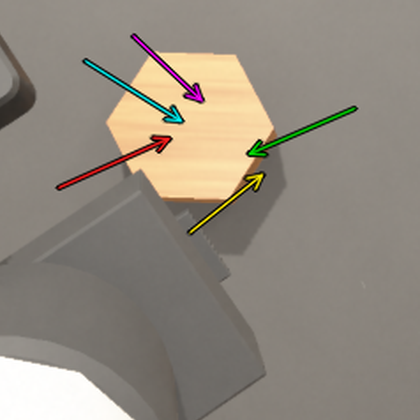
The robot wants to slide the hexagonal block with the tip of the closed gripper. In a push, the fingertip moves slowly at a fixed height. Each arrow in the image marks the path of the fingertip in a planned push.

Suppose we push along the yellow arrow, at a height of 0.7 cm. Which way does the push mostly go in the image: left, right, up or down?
right

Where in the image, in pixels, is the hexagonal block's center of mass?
[194, 129]

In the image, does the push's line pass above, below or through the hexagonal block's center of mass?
Below it

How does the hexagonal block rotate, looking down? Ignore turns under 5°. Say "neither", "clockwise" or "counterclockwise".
counterclockwise
